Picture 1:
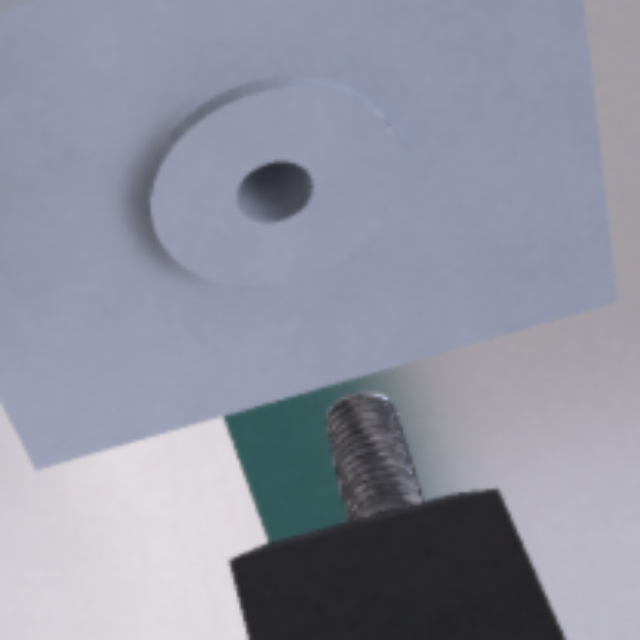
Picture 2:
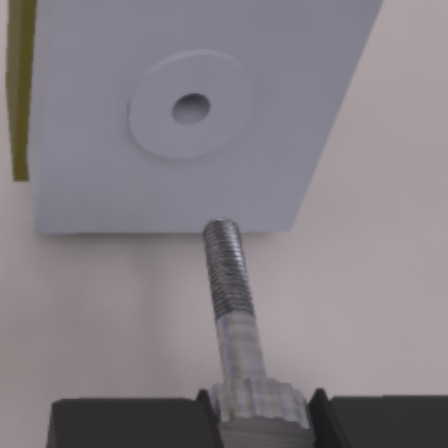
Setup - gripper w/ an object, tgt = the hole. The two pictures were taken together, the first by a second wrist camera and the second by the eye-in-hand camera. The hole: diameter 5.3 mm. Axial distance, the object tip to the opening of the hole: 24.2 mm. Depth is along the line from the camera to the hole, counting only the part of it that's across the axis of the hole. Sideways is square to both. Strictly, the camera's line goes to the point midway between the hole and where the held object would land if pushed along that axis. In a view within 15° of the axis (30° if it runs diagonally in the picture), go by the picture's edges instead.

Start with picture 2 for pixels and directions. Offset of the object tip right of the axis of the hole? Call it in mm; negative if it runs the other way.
-2.2
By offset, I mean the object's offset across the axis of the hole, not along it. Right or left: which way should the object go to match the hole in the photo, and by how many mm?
Right, 2.2 mm
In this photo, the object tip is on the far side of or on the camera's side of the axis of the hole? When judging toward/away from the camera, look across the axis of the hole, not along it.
Camera's side
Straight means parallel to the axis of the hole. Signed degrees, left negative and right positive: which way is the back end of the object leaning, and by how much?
-8°
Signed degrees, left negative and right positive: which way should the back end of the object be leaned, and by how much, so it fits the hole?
+8°
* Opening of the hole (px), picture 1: x=274, y=192
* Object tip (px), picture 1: x=360, y=417
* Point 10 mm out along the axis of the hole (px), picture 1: x=308, y=285
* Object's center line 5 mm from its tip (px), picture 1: x=376, y=476
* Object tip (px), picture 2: x=220, y=229
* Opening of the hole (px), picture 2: x=191, y=109
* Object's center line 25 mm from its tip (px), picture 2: x=254, y=435
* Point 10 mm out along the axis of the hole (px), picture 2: x=209, y=153
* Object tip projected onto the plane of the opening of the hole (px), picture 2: x=172, y=109
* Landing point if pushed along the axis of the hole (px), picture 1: x=266, y=164
